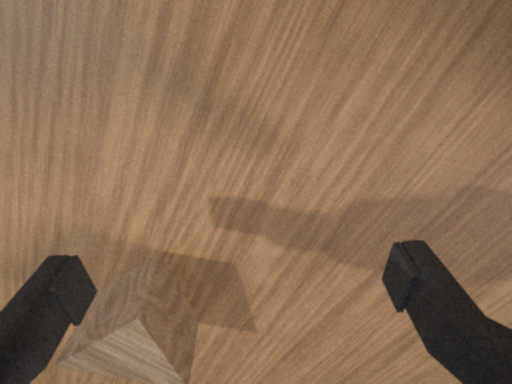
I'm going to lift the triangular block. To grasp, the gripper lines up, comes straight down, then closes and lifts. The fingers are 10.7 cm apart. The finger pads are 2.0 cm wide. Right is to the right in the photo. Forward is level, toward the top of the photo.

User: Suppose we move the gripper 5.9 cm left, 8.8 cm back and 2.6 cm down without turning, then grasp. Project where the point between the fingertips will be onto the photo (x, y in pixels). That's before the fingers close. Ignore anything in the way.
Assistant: [145, 334]

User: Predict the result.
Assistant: It's held firmly, and lifts cleanly.
